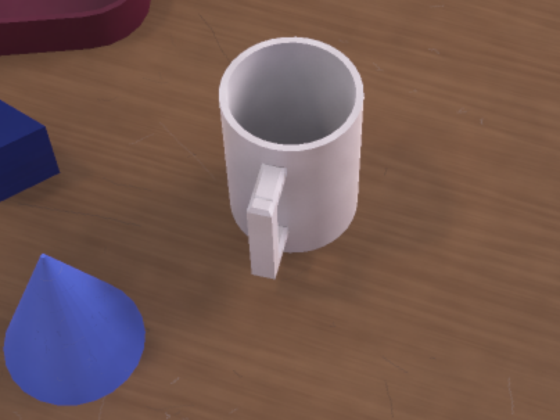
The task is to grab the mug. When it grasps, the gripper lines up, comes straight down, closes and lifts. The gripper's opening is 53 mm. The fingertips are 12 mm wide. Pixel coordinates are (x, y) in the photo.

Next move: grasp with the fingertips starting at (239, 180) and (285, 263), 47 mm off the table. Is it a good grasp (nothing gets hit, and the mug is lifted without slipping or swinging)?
No.
